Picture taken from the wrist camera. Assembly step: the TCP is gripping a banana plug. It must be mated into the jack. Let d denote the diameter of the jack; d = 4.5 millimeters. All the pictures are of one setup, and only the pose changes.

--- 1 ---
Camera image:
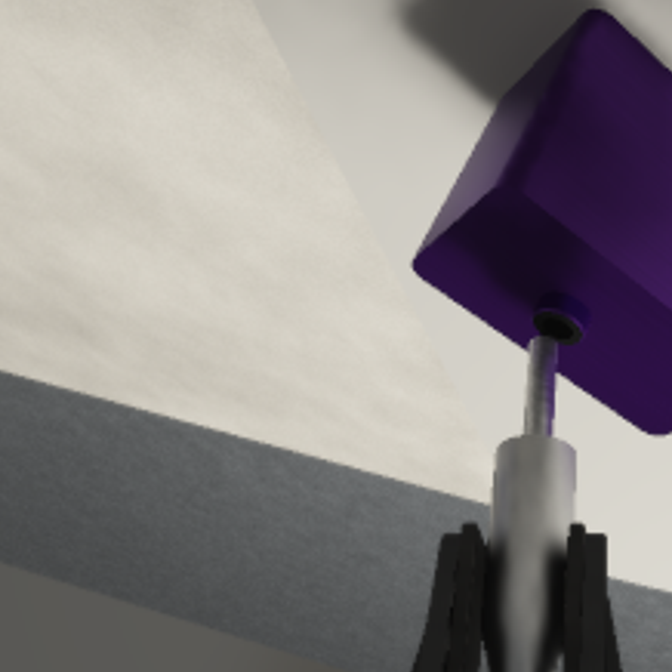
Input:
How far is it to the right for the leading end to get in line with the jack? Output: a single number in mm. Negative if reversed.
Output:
+1.0
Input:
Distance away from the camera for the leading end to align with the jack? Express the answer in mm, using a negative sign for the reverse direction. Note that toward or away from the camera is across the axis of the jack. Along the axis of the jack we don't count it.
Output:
-3.5
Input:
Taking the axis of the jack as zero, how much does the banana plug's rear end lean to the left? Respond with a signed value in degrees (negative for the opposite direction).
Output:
-16
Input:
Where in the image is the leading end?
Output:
(544,340)
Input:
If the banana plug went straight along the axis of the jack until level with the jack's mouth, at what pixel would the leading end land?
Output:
(545,337)

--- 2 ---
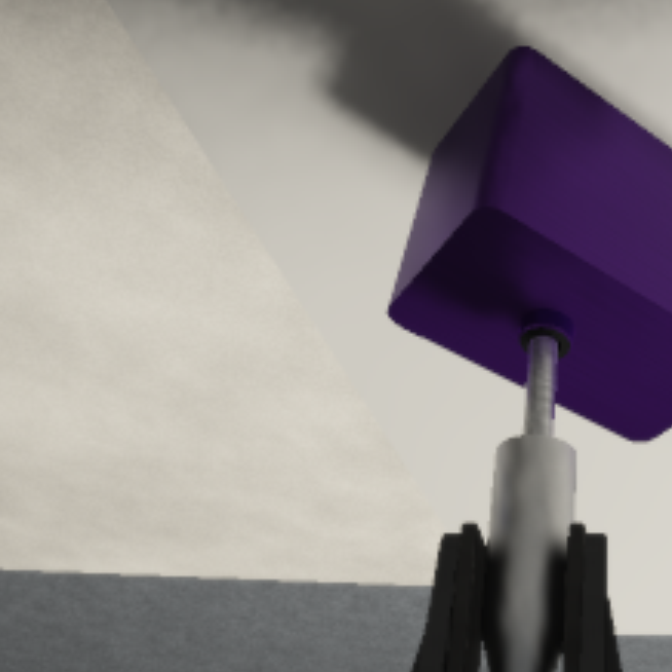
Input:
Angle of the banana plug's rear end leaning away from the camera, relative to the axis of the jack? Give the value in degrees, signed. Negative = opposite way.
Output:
+5
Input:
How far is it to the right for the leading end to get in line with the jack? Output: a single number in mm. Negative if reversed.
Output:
+0.2
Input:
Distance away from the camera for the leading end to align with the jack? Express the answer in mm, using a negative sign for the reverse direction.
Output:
+1.0
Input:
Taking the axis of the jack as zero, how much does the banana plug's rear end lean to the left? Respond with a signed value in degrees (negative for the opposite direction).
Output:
-4
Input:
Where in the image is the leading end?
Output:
(544,340)
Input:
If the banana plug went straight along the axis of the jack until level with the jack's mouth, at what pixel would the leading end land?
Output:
(544,339)

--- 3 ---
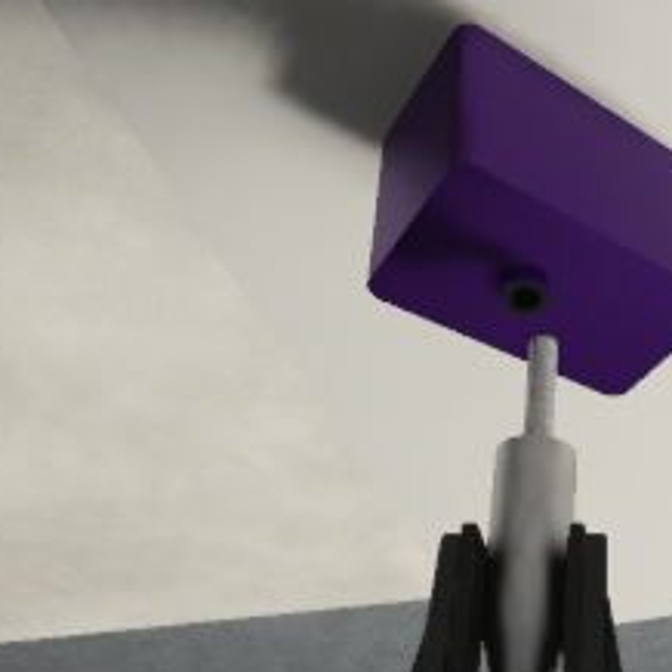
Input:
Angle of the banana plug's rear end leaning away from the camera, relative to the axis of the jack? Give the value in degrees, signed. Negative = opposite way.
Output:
+7
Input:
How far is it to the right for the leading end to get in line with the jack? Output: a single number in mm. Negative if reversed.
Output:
-2.5
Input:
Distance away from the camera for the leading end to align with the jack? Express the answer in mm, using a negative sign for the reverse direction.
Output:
+1.7
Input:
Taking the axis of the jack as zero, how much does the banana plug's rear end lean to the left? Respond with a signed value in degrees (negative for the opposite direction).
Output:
+5
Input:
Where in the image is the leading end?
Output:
(544,340)
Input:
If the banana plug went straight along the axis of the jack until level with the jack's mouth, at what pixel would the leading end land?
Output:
(541,290)

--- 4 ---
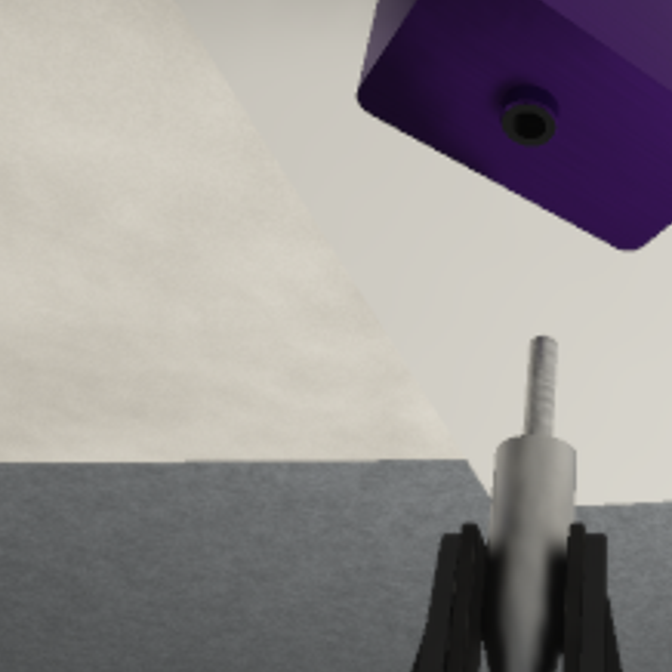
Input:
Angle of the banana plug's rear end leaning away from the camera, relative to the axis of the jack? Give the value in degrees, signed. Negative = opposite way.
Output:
0
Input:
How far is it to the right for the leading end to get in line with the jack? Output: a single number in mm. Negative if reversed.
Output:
-4.2
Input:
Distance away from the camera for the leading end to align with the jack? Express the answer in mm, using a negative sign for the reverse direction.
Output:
-19.0
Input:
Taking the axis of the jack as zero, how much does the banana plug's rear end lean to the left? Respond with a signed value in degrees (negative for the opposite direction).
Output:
0
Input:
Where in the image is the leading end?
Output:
(544,340)
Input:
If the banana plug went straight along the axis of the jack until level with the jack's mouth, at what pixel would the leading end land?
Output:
(551,227)

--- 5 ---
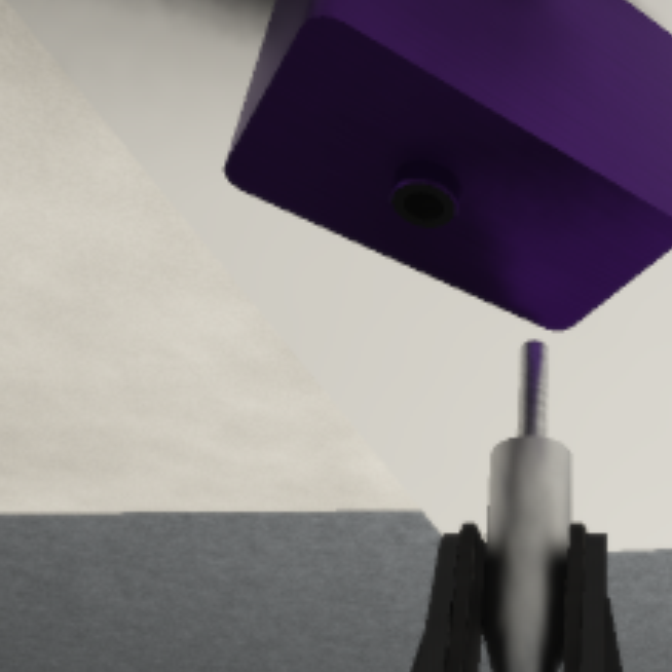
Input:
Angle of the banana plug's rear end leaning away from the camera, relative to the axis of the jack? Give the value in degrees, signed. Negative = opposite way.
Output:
-2
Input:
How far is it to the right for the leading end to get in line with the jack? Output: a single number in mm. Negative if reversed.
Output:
-15.5
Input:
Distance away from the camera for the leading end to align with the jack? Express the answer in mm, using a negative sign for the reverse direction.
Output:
-24.5
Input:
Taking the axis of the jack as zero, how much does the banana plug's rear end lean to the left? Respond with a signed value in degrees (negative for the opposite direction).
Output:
-2
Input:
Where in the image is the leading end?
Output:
(534,345)
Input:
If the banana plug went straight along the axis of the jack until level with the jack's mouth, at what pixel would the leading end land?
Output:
(534,344)
